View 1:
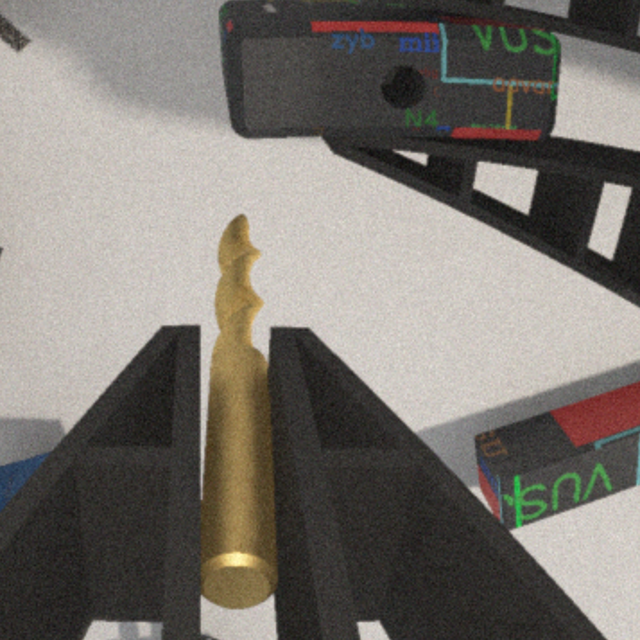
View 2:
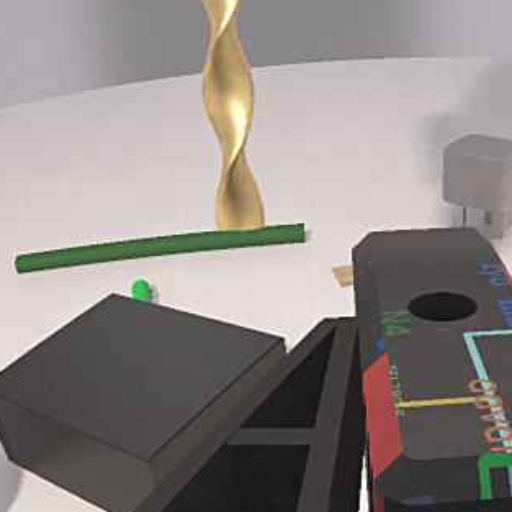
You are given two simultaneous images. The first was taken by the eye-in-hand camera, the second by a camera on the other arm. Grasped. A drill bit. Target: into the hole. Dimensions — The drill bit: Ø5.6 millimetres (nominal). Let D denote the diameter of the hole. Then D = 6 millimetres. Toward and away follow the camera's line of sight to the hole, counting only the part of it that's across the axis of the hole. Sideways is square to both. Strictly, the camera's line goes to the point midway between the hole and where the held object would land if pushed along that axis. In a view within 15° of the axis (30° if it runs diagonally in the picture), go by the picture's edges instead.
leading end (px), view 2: [240, 227]
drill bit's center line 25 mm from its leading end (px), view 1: [239, 317]
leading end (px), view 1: [239, 232]
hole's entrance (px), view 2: [442, 306]
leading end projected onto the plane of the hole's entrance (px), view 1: [239, 229]
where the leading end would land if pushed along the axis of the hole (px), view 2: [242, 237]
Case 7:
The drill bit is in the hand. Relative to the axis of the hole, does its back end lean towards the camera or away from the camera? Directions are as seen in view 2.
away
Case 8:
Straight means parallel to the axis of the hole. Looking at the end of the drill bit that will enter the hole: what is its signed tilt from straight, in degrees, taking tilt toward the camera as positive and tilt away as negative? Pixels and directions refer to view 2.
3°
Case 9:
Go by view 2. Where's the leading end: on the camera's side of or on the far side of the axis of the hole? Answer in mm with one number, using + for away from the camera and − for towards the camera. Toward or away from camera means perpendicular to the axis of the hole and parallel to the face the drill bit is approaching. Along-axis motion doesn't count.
22.7
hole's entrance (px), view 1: [403, 87]
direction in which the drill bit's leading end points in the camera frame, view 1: [0.05, -0.61, 0.79]
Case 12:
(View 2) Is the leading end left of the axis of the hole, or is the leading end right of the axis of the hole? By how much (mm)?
18.9 mm left
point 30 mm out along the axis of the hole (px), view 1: [477, 150]
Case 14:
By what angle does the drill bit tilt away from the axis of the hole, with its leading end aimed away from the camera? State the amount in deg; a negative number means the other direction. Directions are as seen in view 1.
1
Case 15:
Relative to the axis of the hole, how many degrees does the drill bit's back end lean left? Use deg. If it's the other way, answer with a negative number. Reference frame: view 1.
2
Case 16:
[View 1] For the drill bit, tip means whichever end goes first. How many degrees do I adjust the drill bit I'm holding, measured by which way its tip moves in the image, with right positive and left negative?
-2°
